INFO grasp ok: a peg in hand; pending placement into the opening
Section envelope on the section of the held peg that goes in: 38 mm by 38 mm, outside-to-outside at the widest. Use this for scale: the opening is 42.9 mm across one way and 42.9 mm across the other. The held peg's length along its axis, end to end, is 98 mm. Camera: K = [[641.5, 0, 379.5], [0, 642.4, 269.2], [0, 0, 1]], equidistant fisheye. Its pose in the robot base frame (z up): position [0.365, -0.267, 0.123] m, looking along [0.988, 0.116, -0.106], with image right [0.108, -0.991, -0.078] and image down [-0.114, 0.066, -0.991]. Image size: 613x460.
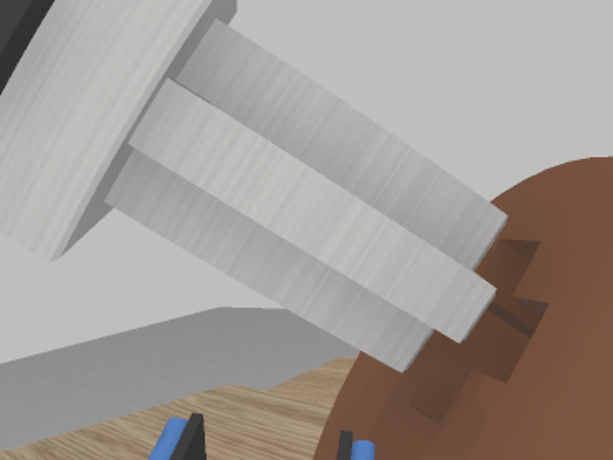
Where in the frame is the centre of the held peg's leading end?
(449, 289)
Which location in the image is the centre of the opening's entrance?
(472, 325)
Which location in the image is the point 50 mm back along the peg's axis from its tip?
(241, 159)
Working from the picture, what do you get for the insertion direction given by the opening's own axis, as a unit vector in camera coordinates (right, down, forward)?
[0.79, 0.51, 0.34]
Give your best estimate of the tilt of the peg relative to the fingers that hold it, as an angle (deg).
1°
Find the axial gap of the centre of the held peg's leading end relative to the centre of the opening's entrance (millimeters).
8.8 mm
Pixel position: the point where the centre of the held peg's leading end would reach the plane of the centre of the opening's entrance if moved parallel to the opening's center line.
(480, 310)
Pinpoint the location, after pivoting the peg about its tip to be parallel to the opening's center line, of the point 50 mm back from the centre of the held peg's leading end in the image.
(244, 154)
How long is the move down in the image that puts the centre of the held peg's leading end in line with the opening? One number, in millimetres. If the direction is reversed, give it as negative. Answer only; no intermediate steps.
3.7
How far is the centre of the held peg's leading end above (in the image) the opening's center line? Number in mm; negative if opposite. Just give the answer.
3.7
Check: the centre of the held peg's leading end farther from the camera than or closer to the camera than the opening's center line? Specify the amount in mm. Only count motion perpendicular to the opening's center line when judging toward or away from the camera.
Farther, 1.0 mm
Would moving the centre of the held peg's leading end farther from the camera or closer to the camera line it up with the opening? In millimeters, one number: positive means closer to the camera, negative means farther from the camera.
1.0
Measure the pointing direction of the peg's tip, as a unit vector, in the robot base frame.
[0.35, -0.73, -0.59]
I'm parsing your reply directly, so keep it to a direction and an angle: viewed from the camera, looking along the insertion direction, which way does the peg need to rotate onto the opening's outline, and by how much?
counterclockwise 13°
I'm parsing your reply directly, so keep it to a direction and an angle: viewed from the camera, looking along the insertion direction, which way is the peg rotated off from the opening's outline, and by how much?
clockwise 13°
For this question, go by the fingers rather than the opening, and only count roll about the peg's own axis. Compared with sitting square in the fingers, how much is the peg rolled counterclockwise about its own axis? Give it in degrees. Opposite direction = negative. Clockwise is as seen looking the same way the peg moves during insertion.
3
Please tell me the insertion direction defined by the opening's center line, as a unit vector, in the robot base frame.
[0.36, -0.71, -0.60]
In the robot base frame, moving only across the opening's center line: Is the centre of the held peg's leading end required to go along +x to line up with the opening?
No
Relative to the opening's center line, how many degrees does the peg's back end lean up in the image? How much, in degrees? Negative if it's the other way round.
-1
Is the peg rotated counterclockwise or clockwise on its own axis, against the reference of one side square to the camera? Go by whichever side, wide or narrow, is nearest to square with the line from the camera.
Clockwise
